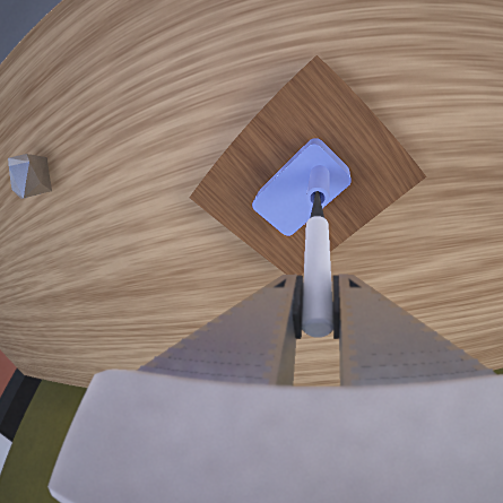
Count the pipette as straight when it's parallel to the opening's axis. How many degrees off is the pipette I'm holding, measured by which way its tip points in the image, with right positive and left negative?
-3°
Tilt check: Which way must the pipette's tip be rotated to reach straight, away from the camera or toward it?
The tip must be rotated 5° away from the camera.
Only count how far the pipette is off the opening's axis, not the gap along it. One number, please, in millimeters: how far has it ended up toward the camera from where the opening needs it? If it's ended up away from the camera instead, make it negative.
+12.0 mm
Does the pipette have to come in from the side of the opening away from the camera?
No
